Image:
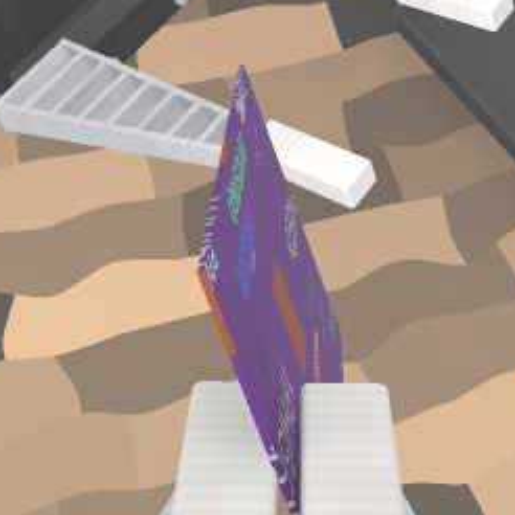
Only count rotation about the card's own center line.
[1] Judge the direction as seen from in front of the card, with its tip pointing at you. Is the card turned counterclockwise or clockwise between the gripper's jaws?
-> clockwise
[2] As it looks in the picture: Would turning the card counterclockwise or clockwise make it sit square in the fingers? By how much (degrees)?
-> clockwise, 20°
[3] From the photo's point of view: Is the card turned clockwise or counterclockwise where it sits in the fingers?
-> counterclockwise
